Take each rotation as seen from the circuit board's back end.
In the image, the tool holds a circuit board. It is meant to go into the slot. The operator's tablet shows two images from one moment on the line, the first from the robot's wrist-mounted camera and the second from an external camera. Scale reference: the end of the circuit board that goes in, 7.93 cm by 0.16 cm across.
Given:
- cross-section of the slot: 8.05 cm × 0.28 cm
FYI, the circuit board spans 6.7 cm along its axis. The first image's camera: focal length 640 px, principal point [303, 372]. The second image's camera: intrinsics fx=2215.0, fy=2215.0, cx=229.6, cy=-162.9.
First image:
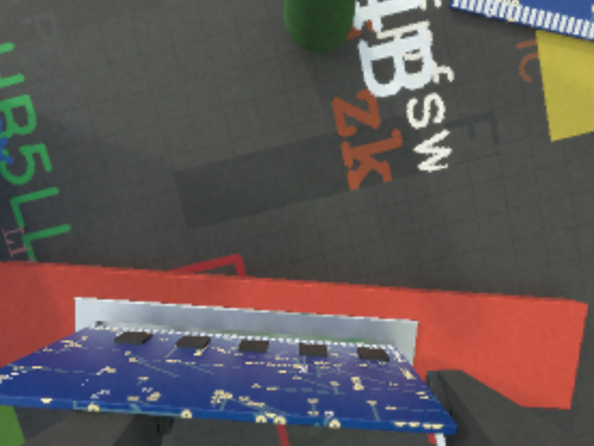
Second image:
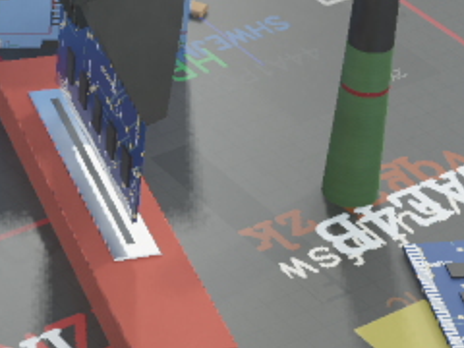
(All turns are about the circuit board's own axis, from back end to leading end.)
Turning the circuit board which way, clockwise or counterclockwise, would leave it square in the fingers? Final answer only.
Counterclockwise
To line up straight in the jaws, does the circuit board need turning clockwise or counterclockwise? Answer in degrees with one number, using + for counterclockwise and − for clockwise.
4
